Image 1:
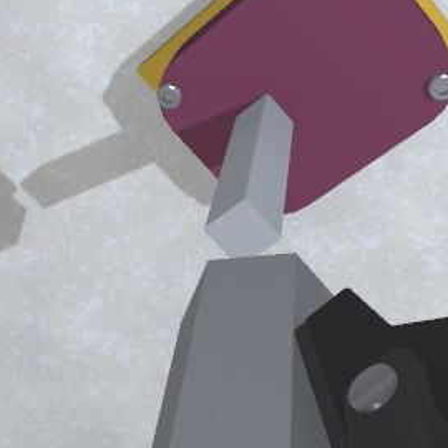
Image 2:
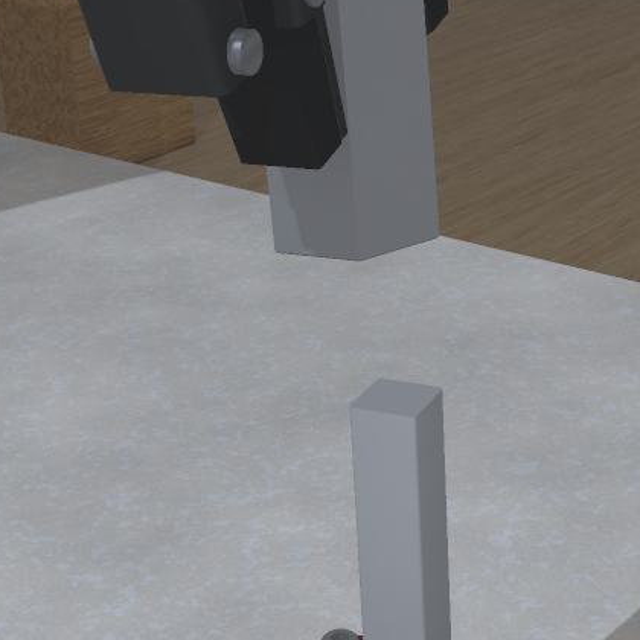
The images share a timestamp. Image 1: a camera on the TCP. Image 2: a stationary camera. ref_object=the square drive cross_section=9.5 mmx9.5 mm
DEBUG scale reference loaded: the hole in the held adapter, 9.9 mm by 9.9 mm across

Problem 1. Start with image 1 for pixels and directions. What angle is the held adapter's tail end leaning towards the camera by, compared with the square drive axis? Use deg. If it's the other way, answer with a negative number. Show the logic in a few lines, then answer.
If it were straight, the held adapter would be seen about 37° from end-on
It's seen about 38° from end-on
Its tail end leans 38 - 37 = 1° farther from the camera, so its leading end points closer to the camera
Final answer: -1

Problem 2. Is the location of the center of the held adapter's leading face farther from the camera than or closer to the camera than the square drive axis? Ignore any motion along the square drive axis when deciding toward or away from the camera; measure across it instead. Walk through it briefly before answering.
Image 1: leading end at [262, 316], square drive at [242, 233]
Image 2: leading end at [355, 230], square drive at [396, 397]
Let g be the gap along the axis, d the offset away from image 1's camera, and s the offset to the right in image 1
s ≈ 5.0 mm
In image 1 it looks 10.5 mm out along the axis: 0.51 g + 0.86 d - 0.03 s = 10.5
In image 2 it looks 20.7 mm out along the axis: 0.9 g + 0.41 d - 0.12 s = 20.7
Solving: g = 24.7 mm, d = -2.3 mm
Final answer: Closer

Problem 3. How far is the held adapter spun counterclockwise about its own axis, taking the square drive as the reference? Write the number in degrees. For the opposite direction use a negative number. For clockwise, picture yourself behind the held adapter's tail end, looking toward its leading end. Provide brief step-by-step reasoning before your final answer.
Across its leading end, its midline runs from [207, 348] to [322, 281]
Matched to the square drive, that would run from [208, 350] to [321, 279]
So it's rolled about 2° clockwise
Final answer: -2

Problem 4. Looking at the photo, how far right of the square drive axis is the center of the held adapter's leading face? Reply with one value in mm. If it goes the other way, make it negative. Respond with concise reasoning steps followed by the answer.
Leading end at [262, 316], square drive at [242, 233]
Gap along the axis ≈ 24.7 mm
Pushed straight on, it lands at [274, 226]
Its miss has a component of 30.4 px right
Scale that way ≈ 6.07 px/mm
Offset = 30.4 / 6.07 = 5.0 mm
Final answer: 5.0

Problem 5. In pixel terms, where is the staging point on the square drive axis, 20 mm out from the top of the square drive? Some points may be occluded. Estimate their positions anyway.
[228, 304]

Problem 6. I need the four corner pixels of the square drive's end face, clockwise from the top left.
[202, 229], [245, 198], [282, 238], [239, 267]

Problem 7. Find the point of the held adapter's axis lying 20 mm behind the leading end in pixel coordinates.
[253, 425]

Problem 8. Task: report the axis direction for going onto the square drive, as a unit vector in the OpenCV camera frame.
[0.17, -0.45, 0.88]

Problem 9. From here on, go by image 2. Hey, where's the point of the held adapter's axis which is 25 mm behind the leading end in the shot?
[338, 32]

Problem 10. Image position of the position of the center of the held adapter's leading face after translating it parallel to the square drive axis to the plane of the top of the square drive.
[364, 411]

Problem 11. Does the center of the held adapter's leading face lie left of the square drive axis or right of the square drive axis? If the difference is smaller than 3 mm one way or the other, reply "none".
Left

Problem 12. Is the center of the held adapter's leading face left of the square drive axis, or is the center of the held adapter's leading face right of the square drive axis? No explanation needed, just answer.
Left
